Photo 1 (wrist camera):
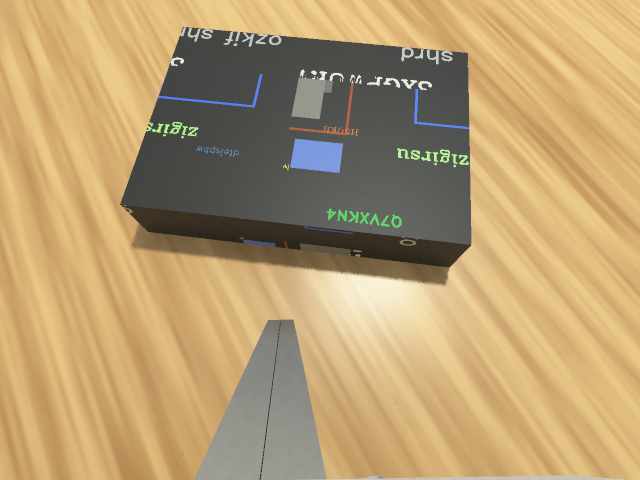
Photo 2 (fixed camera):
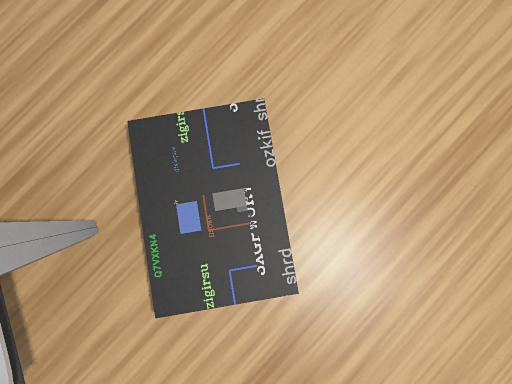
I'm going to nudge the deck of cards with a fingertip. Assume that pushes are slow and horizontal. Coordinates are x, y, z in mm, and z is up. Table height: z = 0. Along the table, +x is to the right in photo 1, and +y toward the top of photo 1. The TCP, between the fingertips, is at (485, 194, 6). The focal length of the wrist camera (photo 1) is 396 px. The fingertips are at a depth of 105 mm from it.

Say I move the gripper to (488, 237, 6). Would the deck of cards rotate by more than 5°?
No
